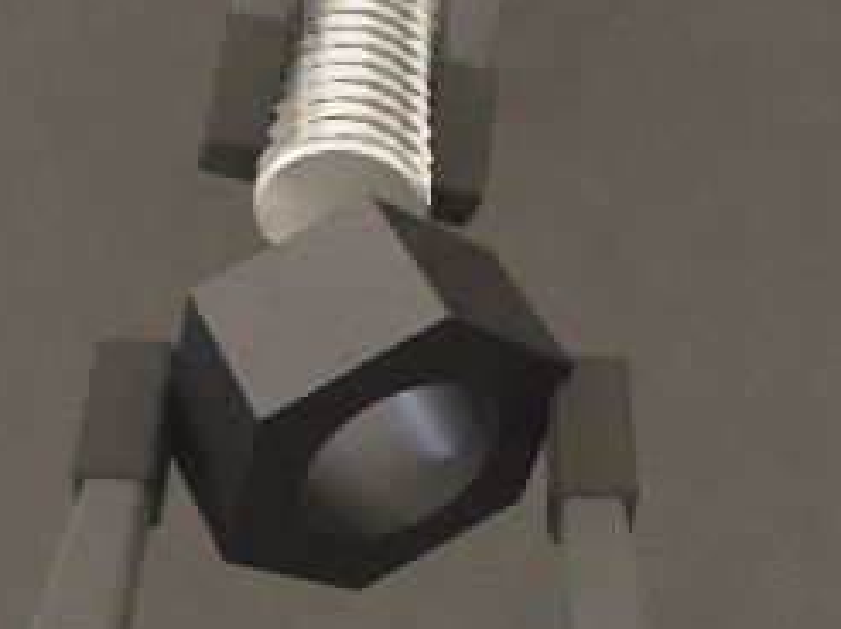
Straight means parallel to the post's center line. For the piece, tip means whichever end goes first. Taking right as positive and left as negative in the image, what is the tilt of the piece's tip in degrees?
-27°

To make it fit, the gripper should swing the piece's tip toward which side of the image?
Right

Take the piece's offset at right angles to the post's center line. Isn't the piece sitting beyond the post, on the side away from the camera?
No

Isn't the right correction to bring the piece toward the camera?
No
